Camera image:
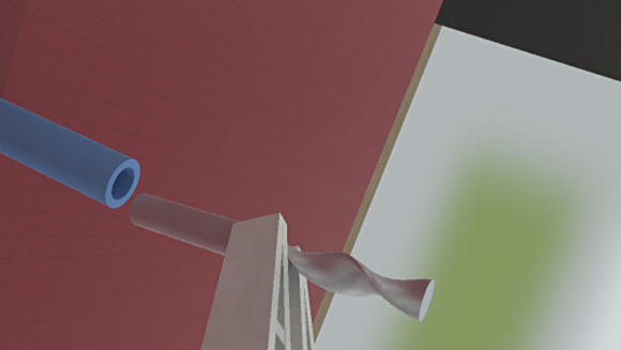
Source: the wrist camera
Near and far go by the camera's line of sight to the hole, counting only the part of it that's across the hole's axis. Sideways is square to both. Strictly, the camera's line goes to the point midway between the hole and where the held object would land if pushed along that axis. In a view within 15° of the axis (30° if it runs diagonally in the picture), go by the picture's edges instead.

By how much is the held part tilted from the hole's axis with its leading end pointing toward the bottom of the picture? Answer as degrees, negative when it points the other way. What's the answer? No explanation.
6

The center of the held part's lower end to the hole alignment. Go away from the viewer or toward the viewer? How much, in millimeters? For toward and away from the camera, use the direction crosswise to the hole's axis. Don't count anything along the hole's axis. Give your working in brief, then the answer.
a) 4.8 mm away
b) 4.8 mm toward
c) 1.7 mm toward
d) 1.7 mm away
Leading end at [139, 208], hole at [123, 183]
Gap along the axis ≈ 8.1 mm
Pushed straight in, it lands at [112, 195]
Its miss has a component of 3.5 px toward the viewer
Scale that way ≈ 2.08 px/mm
Offset = 3.5 / 2.08 = 1.7 mm
Answer: d

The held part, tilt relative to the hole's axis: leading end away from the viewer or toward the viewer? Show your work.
If it were straight, the held part would be seen about 62° from end-on
It's seen about 44° from end-on
Its tail end leans 62 - 44 = 18° toward the viewer, so its leading end points away from the viewer
Answer: away

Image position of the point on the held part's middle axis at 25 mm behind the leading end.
[216, 233]

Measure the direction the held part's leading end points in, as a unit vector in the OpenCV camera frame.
[-0.80, -0.13, 0.59]

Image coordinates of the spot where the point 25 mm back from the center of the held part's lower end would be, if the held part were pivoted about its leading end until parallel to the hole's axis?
[227, 251]
